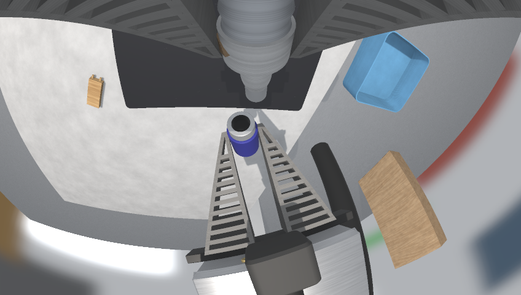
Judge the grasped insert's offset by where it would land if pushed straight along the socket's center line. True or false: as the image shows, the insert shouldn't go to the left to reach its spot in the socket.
False

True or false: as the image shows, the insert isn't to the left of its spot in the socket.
True

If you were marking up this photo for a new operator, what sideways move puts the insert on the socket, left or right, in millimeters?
Left, 10.9 mm

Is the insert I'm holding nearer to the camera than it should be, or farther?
It's farther than it should be.

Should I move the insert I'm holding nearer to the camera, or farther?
I should move it nearer.

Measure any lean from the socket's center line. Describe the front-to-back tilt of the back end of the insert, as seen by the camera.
Leaning toward the camera

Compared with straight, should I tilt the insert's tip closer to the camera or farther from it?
Closer to the camera.
